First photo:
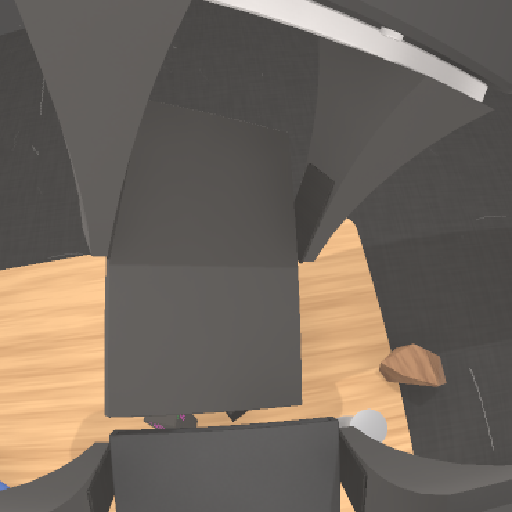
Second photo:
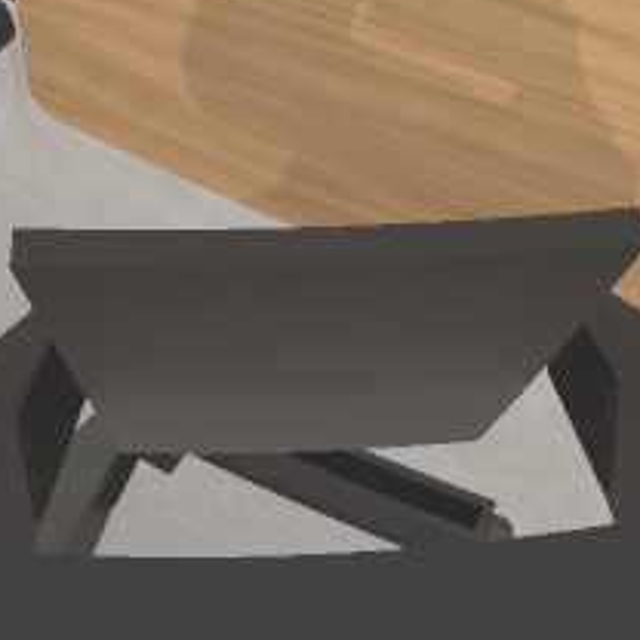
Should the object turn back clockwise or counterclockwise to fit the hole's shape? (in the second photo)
clockwise
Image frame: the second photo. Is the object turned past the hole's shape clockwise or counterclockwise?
counterclockwise
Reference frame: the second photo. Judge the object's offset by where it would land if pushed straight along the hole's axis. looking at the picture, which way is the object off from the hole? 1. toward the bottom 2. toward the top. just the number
2
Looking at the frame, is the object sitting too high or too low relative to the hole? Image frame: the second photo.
Too high
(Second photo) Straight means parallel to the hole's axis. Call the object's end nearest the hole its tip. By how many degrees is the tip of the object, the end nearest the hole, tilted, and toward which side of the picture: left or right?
4° to the left
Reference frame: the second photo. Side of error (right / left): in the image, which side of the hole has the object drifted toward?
Left
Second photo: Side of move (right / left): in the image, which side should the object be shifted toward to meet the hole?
Right
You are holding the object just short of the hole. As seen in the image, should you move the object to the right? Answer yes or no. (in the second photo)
Yes
